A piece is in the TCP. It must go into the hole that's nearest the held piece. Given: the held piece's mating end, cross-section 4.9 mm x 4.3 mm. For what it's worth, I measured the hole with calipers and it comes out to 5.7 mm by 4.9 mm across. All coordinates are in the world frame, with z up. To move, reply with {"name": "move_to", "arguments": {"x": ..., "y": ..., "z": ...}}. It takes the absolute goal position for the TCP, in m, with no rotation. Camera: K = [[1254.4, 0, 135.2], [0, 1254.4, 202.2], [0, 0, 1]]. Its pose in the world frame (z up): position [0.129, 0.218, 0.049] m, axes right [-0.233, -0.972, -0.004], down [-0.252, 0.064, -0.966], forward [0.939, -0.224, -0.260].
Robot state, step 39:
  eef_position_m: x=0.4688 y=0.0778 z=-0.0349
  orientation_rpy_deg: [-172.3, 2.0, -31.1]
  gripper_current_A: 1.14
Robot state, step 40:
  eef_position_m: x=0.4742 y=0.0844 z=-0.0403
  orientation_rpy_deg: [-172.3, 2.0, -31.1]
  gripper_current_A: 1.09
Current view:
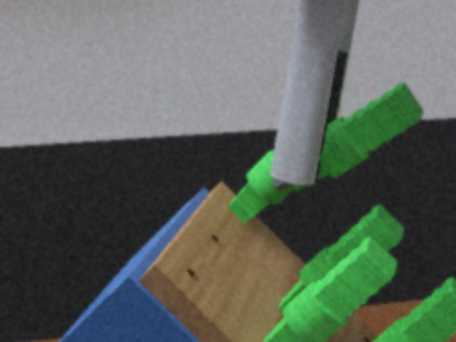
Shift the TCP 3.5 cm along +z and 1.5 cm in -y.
{"name": "move_to", "arguments": {"x": 0.4742, "y": 0.0694, "z": -0.0053}}
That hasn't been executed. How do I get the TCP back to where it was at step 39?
{"name": "move_to", "arguments": {"x": 0.4688, "y": 0.0778, "z": -0.0349}}
